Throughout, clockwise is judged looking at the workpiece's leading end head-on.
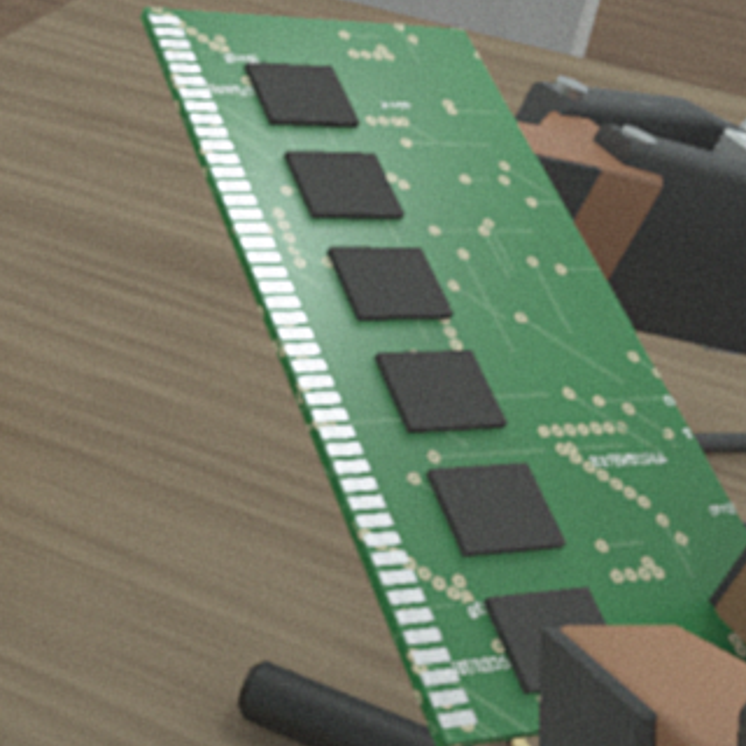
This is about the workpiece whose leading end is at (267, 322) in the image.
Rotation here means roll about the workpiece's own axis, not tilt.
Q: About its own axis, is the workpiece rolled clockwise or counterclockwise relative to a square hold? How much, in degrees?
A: clockwise, 19°
